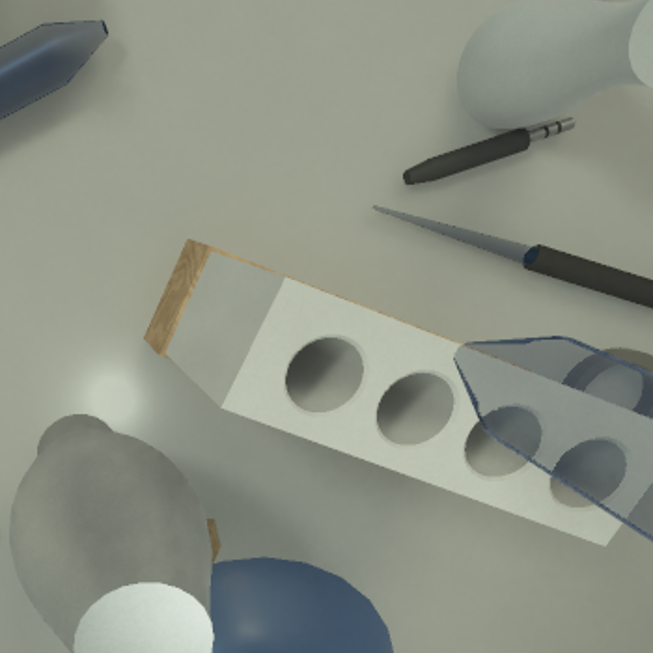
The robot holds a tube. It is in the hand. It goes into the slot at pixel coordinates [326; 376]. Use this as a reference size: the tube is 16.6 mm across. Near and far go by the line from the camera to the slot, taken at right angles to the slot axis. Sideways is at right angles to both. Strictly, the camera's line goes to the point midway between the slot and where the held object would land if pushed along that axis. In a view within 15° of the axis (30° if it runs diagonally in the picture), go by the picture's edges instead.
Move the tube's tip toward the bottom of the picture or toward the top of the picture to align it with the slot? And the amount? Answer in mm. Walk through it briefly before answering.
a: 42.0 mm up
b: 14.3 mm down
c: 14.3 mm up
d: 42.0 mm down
Tip at (466, 354), slot at (326, 376)
Gap along the axis ≈ 44.4 mm
Pushed straight in, it lands at (343, 308)
Its miss has a component of 69.6 px toward the top of the picture
Scale that way ≈ 4.87 px/mm
Offset = 69.6 / 4.87 = 14.3 mm
Final answer: b
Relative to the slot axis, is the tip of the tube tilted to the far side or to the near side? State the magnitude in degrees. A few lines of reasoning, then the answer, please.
If it were straight, the tube would be seen about 34° from end-on
It's seen about 43° from end-on
Its back end leans 43 - 34 = 9° to the far side, so its tip points to the near side
Final answer: near side, 9°
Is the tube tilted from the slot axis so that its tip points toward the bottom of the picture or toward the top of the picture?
up
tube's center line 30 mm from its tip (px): (623, 438)
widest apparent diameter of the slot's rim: 83 px
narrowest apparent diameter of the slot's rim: 70 px
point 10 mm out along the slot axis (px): (346, 388)
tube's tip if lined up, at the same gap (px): (438, 443)
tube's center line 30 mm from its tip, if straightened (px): (611, 408)
